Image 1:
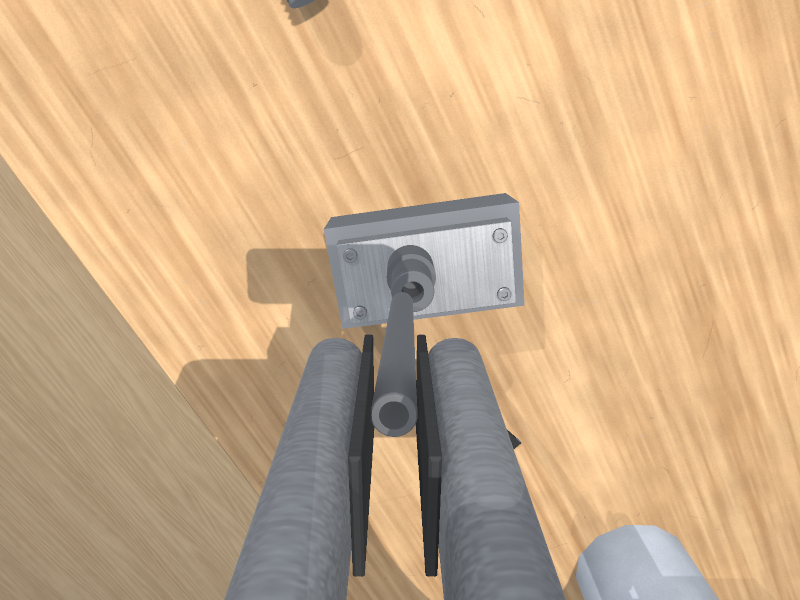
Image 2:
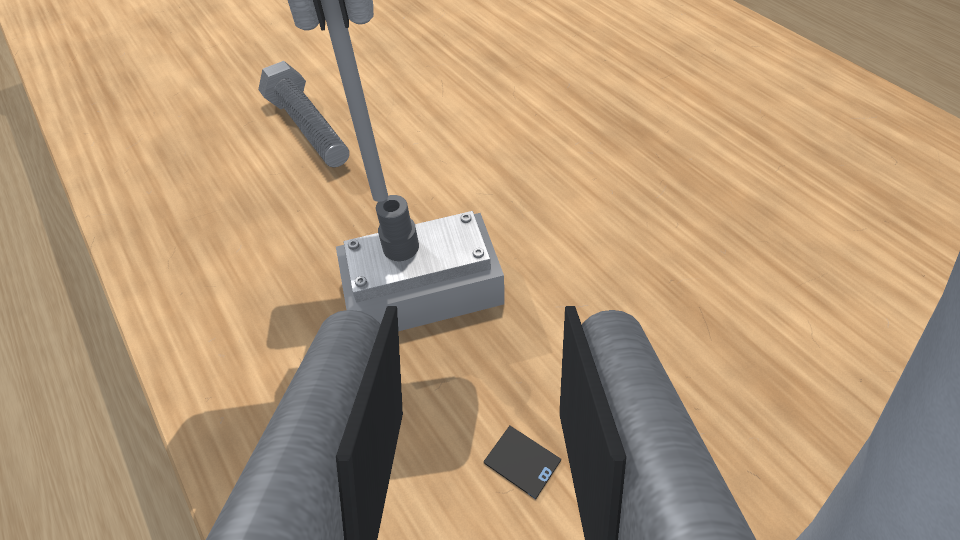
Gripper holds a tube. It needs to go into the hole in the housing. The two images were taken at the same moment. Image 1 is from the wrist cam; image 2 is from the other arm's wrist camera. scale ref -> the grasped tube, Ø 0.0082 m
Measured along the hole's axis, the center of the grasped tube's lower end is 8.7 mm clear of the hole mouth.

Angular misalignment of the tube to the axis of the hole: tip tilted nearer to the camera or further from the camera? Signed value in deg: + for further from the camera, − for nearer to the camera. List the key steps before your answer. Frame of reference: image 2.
Tip at (380, 196)
50 mm back along its center line: (358, 110)
If it were straight, that would be at (361, 120)
The difference has a component of 11.5 px further from the camera
At about 1.37 px/mm, that's 11.5 / 1.37 = 8.4 mm
Its rear end leans asin(8.4 / 50) = 10° that way, so its tip points nearer to the camera
So: -10

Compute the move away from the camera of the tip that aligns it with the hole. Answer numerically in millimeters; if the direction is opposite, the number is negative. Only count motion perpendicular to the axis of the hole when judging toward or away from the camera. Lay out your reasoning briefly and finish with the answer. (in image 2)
Image 2: tip at (380, 196), hole at (391, 205)
Image 1: tip at (402, 302), hole at (412, 292)
Let g be the gap along the axis, d the offset away from image 2's camera, and s the offset to the right in image 2
s ≈ -4.4 mm
In image 2 it looks 5.7 mm out along the axis: 0.7 g + 0.71 d + 0.01 s = 5.7
In image 1 it looks 3.5 mm out along the axis: 0.33 g - 0.94 d - 0.02 s = 3.5
Solving: g = 8.8 mm, d = -0.6 mm
So: 0.6
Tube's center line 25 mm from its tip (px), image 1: (401, 317)
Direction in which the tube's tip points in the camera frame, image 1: [0.03, -0.18, 0.98]
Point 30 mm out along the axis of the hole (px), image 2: (381, 164)
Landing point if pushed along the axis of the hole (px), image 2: (383, 208)
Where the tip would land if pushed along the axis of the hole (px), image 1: (401, 295)
